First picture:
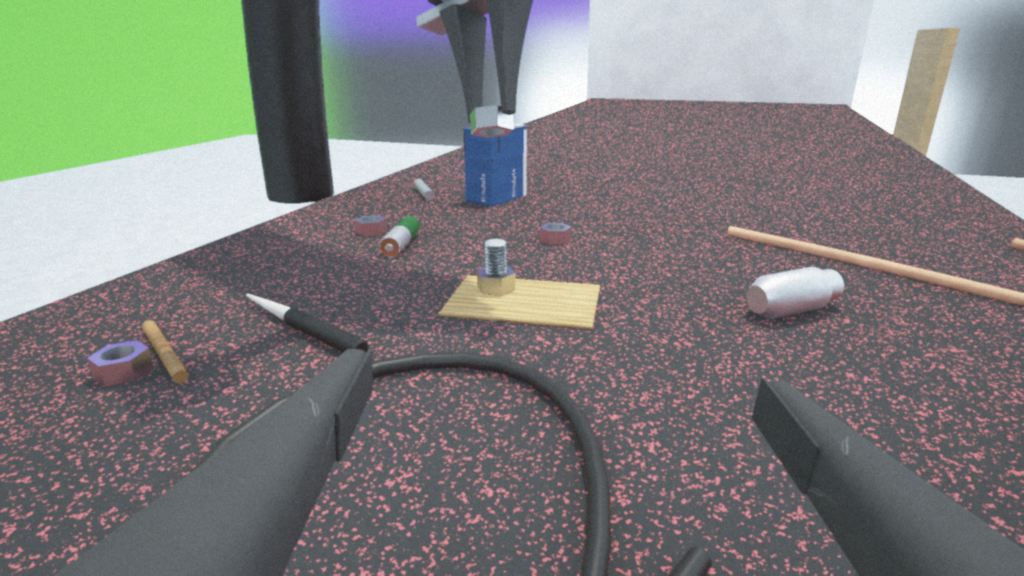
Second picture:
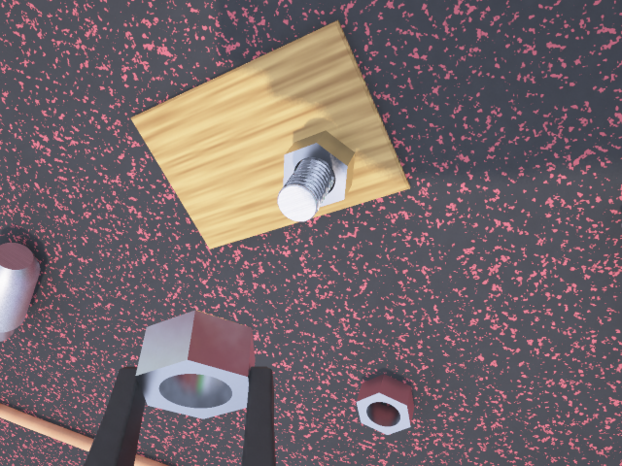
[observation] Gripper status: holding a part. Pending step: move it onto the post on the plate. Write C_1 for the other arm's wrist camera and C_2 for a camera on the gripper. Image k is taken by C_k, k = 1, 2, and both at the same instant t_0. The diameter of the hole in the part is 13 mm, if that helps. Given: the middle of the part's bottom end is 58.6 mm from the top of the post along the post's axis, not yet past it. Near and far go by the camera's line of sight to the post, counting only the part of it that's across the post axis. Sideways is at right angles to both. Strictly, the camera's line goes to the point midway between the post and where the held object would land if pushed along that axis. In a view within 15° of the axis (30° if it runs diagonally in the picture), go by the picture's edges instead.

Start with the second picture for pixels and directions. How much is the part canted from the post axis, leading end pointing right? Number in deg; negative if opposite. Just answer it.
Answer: -22
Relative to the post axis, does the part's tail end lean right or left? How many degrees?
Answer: right, 22 degrees
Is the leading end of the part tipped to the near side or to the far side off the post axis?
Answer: near side
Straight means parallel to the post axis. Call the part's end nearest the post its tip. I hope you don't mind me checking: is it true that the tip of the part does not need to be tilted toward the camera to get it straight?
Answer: Yes
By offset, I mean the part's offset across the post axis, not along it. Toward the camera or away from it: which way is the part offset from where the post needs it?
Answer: Toward
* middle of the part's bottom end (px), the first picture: (492, 132)
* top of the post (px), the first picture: (495, 242)
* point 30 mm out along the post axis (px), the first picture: (494, 187)
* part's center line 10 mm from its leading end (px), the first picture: (491, 112)
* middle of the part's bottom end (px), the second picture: (203, 342)
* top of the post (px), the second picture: (296, 204)
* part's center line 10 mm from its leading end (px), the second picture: (196, 390)
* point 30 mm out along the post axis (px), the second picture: (257, 264)
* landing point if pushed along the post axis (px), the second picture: (296, 200)
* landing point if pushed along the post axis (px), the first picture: (494, 242)
